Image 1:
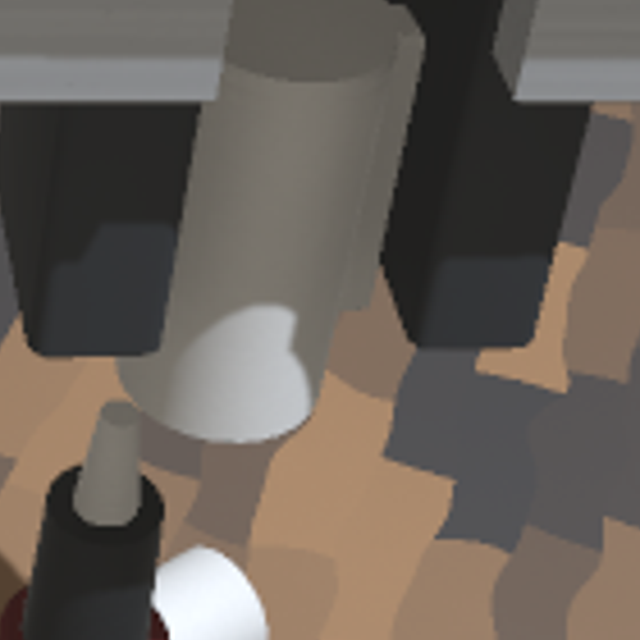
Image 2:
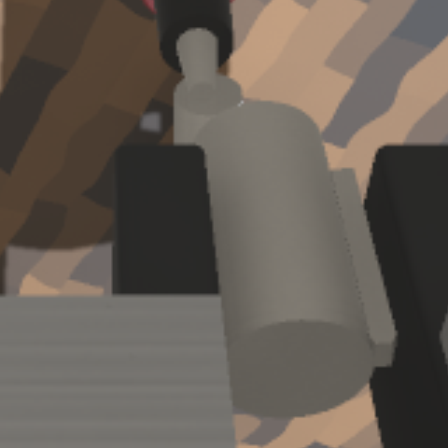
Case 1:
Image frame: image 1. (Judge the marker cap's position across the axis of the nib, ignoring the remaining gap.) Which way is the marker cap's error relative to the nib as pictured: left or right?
Right
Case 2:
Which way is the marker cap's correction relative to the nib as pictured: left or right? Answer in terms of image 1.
Left
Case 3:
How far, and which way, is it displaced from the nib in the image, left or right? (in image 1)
6.7 mm right
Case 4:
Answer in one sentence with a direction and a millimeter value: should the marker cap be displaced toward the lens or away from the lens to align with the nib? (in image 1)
It should be displaced 1.5 mm away from the lens.
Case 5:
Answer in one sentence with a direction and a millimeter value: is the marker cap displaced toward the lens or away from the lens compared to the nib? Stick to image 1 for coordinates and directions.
It is displaced 1.5 mm toward the lens.
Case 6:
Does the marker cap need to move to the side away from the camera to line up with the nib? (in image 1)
Yes
